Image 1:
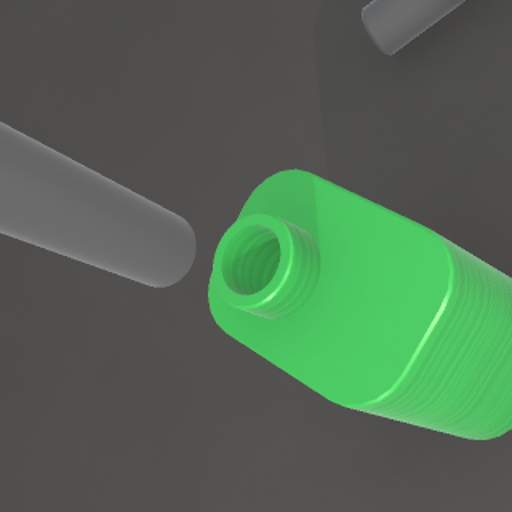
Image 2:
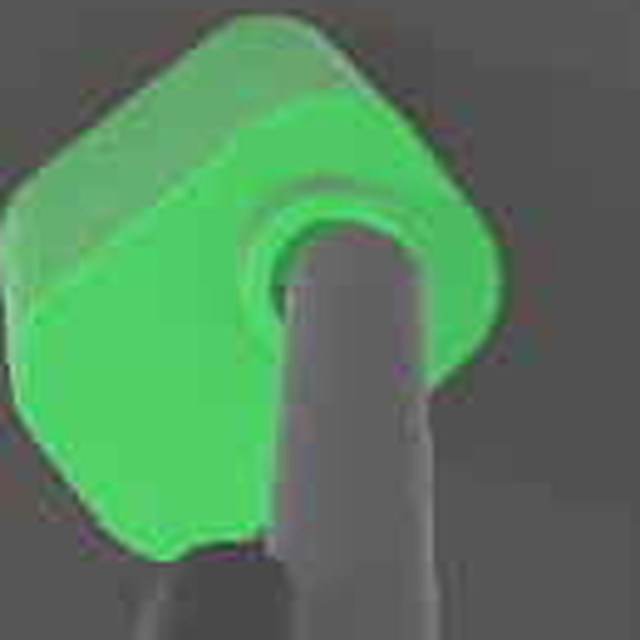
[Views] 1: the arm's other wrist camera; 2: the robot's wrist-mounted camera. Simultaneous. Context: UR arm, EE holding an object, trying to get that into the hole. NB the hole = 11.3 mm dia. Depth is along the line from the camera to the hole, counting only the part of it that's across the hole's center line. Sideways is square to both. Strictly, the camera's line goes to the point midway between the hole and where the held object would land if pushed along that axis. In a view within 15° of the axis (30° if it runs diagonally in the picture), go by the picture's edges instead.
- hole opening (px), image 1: (250, 259)
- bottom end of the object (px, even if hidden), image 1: (164, 251)
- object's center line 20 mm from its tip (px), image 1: (96, 221)
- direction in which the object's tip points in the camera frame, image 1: [0.45, 0.00, 0.89]
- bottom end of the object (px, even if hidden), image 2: (356, 286)
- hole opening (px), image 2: (334, 283)
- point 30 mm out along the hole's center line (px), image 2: (397, 386)
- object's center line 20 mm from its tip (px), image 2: (352, 413)
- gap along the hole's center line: 16.7 mm
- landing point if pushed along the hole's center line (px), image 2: (324, 236)
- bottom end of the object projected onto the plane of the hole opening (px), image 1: (231, 277)

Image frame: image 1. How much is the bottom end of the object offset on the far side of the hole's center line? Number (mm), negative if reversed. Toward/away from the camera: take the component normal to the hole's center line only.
2.2

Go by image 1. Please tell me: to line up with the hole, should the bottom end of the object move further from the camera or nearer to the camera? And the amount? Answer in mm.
2.2 mm nearer

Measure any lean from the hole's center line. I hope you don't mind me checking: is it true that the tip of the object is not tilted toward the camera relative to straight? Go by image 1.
Yes

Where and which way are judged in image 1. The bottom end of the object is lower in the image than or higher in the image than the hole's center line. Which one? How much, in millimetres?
3.6 mm lower

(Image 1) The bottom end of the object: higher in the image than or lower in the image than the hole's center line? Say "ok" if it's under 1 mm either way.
lower
